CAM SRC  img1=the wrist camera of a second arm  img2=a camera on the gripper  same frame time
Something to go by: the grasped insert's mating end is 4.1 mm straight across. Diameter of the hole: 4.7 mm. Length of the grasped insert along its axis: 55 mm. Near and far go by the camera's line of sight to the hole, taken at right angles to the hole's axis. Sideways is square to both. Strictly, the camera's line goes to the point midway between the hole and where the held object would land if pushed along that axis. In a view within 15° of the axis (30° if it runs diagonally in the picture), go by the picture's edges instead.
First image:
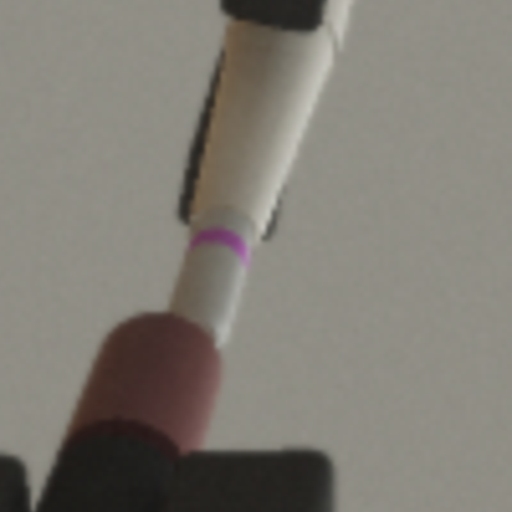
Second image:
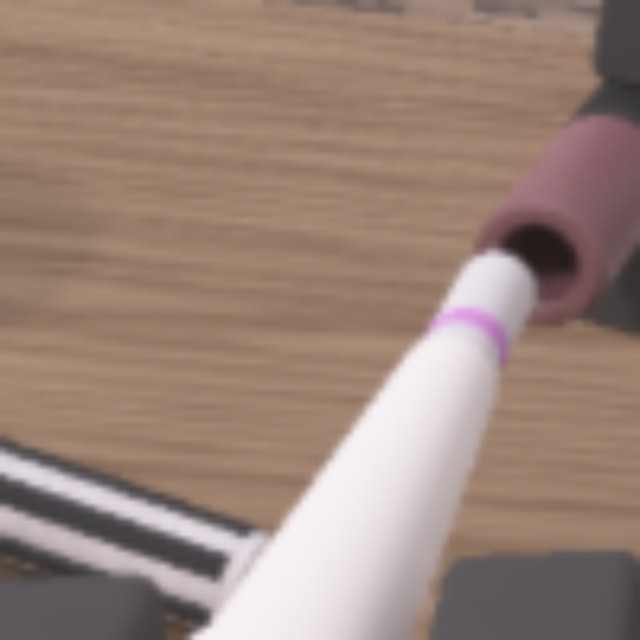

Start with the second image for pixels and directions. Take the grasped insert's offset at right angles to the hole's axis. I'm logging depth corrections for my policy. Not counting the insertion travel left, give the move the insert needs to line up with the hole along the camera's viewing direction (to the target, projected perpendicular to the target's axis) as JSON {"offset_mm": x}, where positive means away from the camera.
{"offset_mm": 0.9}
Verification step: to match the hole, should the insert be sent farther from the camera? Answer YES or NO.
YES
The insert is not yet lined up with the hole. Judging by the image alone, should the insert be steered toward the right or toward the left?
Toward the right
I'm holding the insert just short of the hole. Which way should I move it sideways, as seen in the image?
Right.
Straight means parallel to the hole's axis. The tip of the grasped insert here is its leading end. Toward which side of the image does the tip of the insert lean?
Left
